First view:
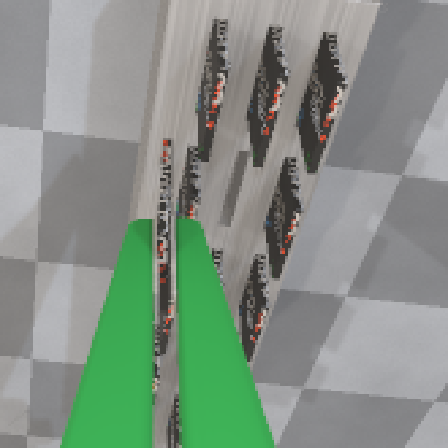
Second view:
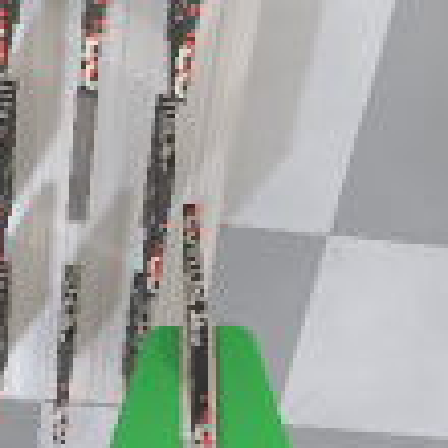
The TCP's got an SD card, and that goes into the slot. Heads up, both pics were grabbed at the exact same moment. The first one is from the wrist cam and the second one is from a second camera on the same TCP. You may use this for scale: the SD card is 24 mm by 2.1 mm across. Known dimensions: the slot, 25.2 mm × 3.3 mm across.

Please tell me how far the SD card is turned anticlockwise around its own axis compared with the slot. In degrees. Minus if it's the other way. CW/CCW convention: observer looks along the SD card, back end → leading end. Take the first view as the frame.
9

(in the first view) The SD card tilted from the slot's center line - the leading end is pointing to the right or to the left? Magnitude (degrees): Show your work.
Leading end at (168, 179)
30 mm back along its center line: (163, 267)
If it were straight, that would be at (167, 267)
The difference has a component of 3.3 px to the left
At about 4.72 px/mm, that's 3.3 / 4.72 = 0.7 mm
Its back end leans asin(0.7 / 30) = 1° that way, so its leading end points to the right
Final answer: Right, 1 deg

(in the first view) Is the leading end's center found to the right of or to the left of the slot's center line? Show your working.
Leading end at (168, 179), slot at (233, 190)
Gap along the axis ≈ 11.9 mm
Pushed straight in, it lands at (168, 149)
Its miss has a component of 63.4 px to the left
Scale that way ≈ 3.94 px/mm
Offset = 63.4 / 3.94 = 16.1 mm
Final answer: Left

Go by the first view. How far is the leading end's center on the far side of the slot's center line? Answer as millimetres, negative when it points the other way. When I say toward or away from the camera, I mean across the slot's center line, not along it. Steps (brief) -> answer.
The first view: leading end at (168, 179), slot at (233, 190)
The second view: leading end at (190, 265), slot at (81, 157)
Let g be the gap along the axis, d the offset away from the first view's camera, and s the offset to the right in the first view
s ≈ -16.1 mm
In the first view it looks -4.0 mm out along the axis: 0.63 g + 0.77 d + 0.05 s = -4.0
In the second view it looks 15.3 mm out along the axis: 0.55 g - 0.82 d + 0.16 s = 15.3
Solving: g = 11.9 mm, d = -13.8 mm
Final answer: -13.8
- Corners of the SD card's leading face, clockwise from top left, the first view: (163, 138), (172, 138), (172, 217), (164, 217)
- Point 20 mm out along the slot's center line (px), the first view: (237, 242)
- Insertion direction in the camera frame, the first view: [0.03, -0.71, 0.71]
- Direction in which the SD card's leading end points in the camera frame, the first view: [0.05, -0.71, 0.71]
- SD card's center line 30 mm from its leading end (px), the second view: (200, 397)
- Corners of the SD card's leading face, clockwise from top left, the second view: (182, 203), (196, 203), (198, 322), (185, 323)
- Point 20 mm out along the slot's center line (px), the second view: (76, 233)
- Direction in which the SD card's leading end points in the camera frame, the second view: [-0.03, -0.71, 0.71]
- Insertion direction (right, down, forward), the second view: [-0.01, -0.71, 0.71]
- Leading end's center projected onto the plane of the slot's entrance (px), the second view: (189, 221)

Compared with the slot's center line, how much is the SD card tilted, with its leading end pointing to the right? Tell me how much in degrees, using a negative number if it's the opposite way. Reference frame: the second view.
-1
